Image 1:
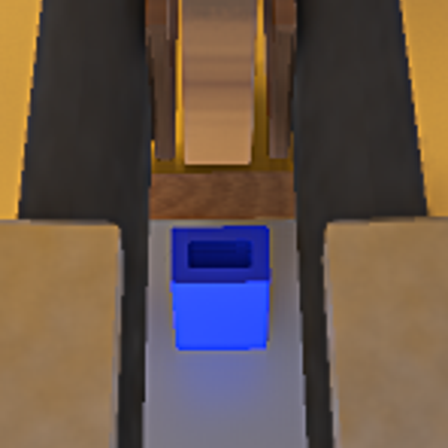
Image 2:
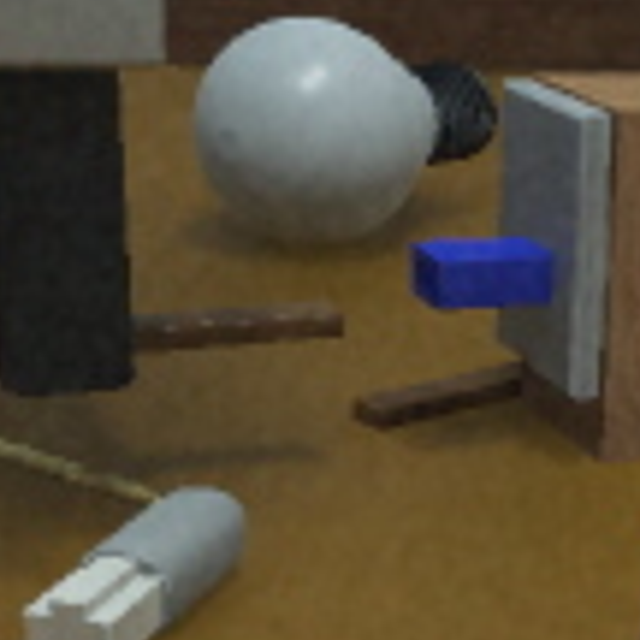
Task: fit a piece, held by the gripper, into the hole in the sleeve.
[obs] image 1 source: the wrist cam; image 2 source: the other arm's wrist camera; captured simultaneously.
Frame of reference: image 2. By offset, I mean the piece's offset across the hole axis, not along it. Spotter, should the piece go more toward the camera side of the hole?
Yes
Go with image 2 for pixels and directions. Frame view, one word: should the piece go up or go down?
up
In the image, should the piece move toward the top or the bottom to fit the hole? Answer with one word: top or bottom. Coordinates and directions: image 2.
top
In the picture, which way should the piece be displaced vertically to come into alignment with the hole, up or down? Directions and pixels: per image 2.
Up
